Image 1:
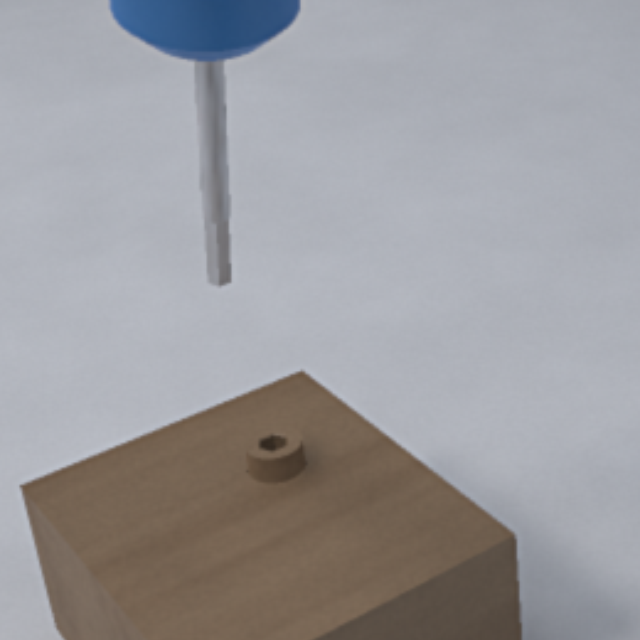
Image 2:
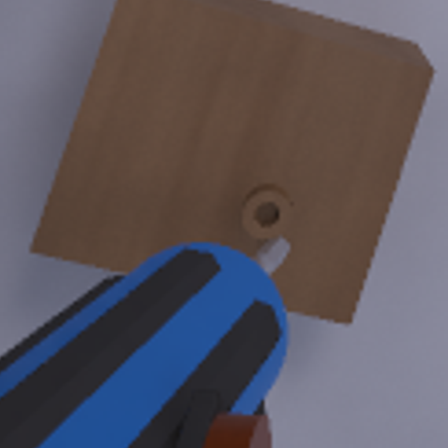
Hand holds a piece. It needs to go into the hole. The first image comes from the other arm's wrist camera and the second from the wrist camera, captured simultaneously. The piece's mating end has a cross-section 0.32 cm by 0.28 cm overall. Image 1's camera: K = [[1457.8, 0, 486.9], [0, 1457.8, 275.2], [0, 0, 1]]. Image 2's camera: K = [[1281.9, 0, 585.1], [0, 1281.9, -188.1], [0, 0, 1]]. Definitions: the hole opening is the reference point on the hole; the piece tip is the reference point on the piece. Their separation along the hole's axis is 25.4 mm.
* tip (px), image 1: (219, 279)
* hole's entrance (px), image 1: (273, 442)
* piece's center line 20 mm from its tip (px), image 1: (213, 145)
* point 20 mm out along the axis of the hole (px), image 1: (253, 308)
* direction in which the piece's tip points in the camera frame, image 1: [-0.08, 0.76, 0.65]
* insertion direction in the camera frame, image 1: [0.06, 0.88, 0.47]
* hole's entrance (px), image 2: (266, 215)
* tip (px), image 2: (278, 247)
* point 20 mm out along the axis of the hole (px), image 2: (268, 260)
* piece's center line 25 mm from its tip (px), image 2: (230, 300)
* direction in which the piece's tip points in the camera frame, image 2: [-0.01, 0.09, 1.00]
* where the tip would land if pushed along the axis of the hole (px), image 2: (275, 192)
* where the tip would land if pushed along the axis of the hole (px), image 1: (247, 452)
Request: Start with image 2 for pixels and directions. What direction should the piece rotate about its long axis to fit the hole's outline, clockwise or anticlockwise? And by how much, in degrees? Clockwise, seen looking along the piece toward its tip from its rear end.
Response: Can't tell exactly from this view: somewhere between 26° clockwise and 3° anticlockwise. I'd look again from closer, or from another side.
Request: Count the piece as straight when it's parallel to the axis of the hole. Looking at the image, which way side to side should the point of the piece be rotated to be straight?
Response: Left
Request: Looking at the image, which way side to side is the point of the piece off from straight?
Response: Right
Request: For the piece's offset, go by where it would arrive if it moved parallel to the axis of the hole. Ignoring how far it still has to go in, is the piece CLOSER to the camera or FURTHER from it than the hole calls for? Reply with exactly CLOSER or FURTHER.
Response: CLOSER
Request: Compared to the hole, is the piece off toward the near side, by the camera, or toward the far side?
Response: Toward the near side, 3.4 mm.
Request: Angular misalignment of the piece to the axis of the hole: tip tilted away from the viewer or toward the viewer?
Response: away
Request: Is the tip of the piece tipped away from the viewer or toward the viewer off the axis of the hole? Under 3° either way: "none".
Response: away
